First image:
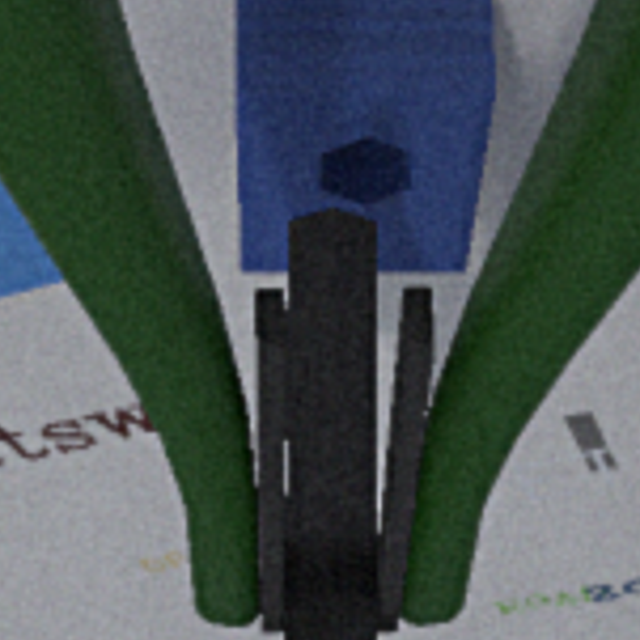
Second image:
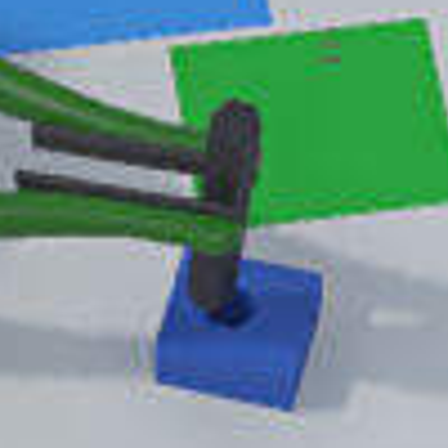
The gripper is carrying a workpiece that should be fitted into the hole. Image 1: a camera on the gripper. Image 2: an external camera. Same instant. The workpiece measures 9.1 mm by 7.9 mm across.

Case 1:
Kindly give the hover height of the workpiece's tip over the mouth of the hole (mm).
8.1 mm
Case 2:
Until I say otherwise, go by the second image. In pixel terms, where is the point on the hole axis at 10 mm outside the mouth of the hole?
(229, 275)
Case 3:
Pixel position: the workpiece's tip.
(209, 292)
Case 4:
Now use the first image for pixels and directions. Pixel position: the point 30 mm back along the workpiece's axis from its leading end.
(330, 544)
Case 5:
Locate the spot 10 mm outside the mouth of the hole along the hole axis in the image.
(367, 268)
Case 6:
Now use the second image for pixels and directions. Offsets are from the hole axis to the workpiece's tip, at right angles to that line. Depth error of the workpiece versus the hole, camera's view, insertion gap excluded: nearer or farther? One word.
nearer
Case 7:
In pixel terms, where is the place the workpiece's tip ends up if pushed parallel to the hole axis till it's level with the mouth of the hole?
(209, 317)
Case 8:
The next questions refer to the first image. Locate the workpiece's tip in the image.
(331, 231)
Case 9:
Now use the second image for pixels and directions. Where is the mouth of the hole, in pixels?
(229, 305)
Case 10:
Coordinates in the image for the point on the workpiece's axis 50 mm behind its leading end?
(233, 140)
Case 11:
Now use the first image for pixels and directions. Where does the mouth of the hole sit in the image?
(366, 175)
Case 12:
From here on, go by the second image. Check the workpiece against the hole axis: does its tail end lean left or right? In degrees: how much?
Right, 4°
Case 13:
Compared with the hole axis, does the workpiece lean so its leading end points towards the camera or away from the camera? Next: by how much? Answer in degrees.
Away, 2°
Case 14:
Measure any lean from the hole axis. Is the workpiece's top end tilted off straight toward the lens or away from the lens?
Toward the lens, 2 degrees.
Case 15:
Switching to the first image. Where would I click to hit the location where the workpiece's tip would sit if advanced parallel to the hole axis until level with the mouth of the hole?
(331, 155)
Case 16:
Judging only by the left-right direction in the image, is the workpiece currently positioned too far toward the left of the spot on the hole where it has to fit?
Yes
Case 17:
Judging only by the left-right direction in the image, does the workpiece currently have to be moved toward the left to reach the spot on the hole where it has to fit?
No
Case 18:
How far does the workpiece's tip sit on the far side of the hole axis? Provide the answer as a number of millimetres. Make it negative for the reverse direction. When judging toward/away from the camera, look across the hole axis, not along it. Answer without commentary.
-3.0
